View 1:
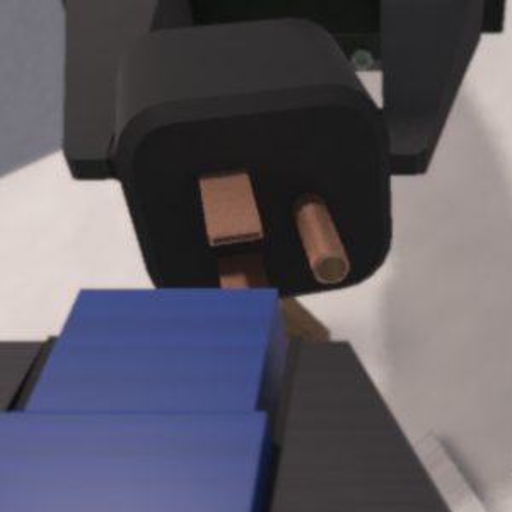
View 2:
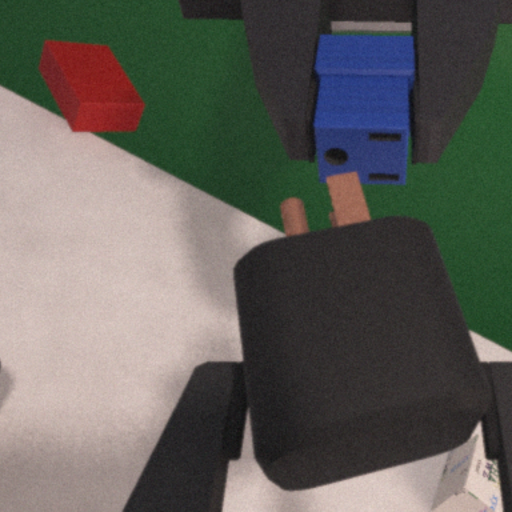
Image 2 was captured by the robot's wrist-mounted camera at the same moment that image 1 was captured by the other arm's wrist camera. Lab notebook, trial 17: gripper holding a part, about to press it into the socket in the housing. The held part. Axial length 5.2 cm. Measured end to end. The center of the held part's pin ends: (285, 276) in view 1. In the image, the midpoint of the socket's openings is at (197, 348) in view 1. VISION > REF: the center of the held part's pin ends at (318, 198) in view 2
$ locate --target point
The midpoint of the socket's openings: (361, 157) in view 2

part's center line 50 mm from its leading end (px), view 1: (242, 125)
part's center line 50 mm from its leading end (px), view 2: (375, 438)
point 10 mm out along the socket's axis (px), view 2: (359, 189)
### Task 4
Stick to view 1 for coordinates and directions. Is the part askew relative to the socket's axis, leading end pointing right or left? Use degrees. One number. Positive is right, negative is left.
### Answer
13
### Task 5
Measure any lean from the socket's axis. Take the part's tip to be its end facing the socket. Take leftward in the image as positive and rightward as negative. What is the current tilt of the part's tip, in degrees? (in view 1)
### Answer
-13°
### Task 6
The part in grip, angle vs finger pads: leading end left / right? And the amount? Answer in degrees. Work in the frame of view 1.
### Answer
right, 14 degrees
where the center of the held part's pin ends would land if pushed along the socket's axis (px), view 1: (273, 347)
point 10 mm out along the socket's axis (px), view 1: (213, 292)
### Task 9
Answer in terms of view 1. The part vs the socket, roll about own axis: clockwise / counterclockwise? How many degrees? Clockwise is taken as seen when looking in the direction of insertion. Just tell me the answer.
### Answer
0 degrees
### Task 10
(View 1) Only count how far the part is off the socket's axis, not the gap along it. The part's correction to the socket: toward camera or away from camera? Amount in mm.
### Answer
Away from camera, 2.9 mm.
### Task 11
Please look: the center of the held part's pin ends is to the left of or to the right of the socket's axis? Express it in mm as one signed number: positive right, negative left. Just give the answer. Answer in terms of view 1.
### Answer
8.2
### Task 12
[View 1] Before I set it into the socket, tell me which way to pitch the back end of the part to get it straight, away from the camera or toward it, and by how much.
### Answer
Toward the camera by 11°
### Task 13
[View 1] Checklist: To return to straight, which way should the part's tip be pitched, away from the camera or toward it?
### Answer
The tip should be pitched 11° away from the camera.
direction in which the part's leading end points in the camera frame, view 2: [-0.24, -0.78, 0.58]
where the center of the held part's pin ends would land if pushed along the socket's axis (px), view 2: (323, 156)
